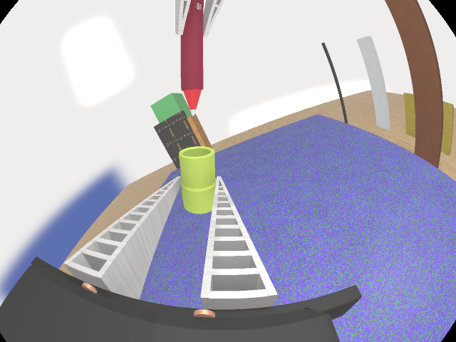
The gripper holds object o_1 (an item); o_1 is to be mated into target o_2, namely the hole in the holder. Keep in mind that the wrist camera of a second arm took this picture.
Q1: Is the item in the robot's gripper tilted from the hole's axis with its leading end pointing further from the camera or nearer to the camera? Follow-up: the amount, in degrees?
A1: 0°
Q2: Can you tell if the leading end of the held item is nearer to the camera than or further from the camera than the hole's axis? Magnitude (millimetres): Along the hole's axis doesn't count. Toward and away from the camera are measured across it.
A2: Unclear from this view: somewhere between 2 mm nearer and 9 mm further. A closer look or another angle would help.
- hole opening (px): (196,151)
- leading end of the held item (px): (193,115)
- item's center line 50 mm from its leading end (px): (191,51)
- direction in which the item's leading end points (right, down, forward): [0.00, 0.88, 0.47]
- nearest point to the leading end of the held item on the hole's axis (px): (194,115)
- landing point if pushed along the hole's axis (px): (195,150)
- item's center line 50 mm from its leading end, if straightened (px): (191,51)
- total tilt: 0°
